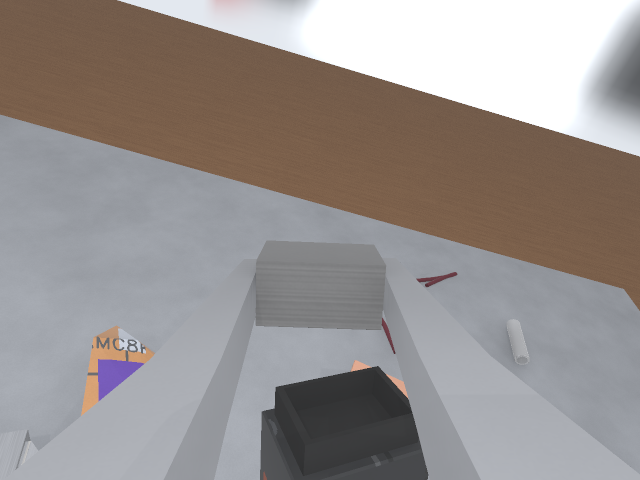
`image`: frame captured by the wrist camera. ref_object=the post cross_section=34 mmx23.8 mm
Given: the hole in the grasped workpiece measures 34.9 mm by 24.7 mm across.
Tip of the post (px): (346, 400)
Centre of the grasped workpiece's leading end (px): (318, 311)
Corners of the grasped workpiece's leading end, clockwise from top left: (265, 295), (370, 299), (381, 330), (255, 326)
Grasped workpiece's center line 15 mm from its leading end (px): (320, 267)
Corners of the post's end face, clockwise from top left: (275, 386), (378, 365), (422, 414), (305, 445)
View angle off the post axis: 53°
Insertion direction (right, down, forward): [-0.07, 0.95, 0.31]
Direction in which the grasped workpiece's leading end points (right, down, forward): [-0.04, 0.97, 0.22]
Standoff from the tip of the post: 13 mm
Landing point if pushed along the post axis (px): (315, 347)
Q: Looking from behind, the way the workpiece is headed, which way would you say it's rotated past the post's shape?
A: Clockwise.
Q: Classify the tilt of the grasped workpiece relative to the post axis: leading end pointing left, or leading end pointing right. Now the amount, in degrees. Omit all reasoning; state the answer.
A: 1° right
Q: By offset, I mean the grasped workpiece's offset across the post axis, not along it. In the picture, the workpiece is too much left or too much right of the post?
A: Too much left
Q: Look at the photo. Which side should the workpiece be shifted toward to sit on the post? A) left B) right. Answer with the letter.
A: B
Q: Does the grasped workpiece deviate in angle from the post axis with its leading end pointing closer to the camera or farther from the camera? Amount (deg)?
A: 5° closer
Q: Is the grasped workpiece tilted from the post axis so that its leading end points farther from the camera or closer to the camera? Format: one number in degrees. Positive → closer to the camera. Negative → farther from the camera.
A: 5
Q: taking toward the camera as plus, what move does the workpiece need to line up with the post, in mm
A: +26 mm
